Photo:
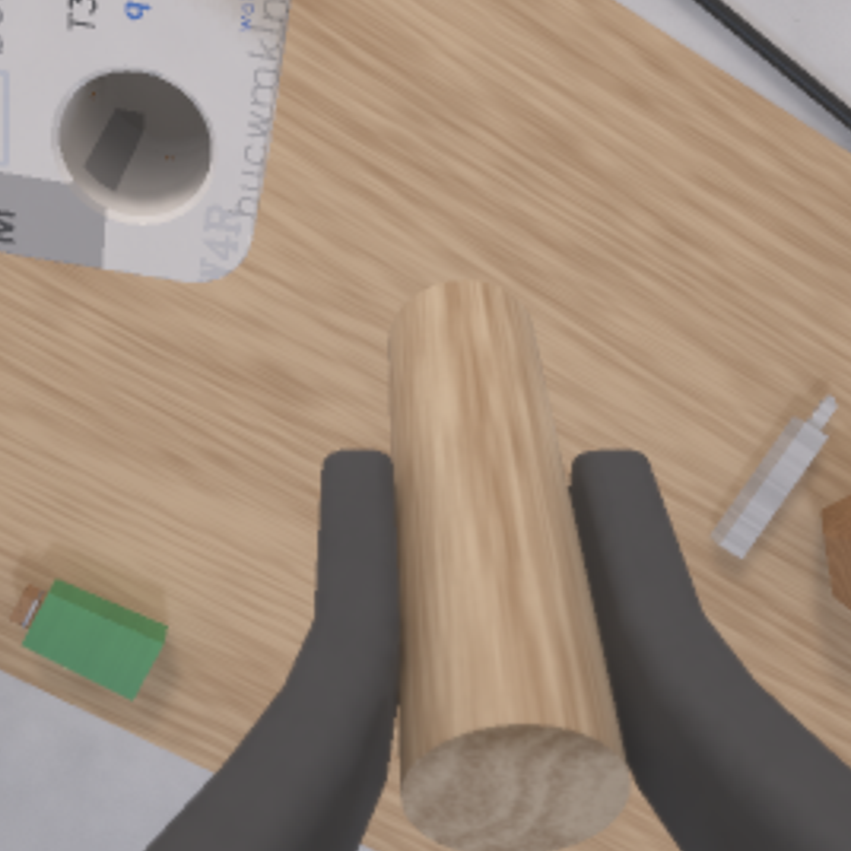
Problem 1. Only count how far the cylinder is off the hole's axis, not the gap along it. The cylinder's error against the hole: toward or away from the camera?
Away
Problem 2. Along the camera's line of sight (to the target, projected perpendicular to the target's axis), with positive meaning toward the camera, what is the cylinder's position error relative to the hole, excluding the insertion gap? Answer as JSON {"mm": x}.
{"mm": -9.5}
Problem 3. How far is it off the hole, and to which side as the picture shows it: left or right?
32.5 mm to the right
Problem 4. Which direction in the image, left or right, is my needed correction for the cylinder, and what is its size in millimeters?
Left, 32.5 mm
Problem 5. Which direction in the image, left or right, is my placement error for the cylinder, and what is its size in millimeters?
Right, 32.5 mm
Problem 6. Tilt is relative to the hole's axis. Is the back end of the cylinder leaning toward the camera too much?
No
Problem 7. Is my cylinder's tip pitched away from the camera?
No.
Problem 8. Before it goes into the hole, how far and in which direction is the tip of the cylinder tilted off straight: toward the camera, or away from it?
4° toward the camera
